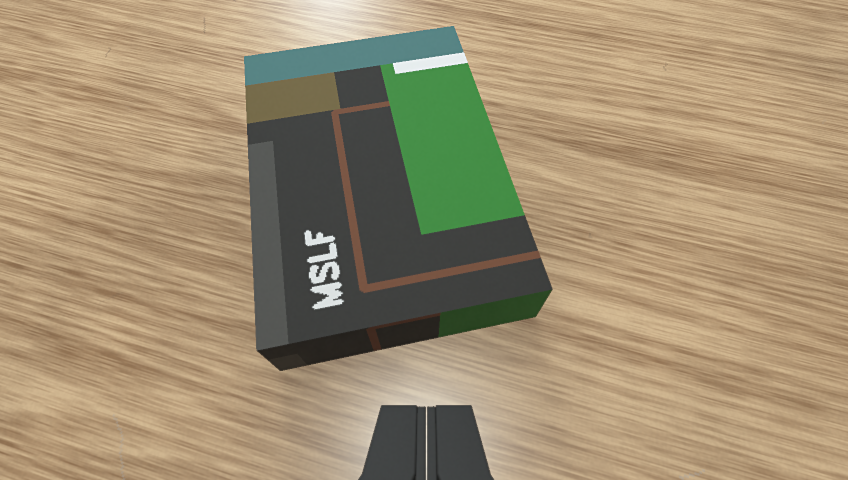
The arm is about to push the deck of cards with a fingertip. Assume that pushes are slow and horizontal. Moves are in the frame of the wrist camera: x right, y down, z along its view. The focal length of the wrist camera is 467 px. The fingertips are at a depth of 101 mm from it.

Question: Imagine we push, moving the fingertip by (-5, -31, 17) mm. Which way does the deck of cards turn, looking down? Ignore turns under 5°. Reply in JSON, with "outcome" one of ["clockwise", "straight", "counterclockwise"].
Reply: {"outcome": "straight"}
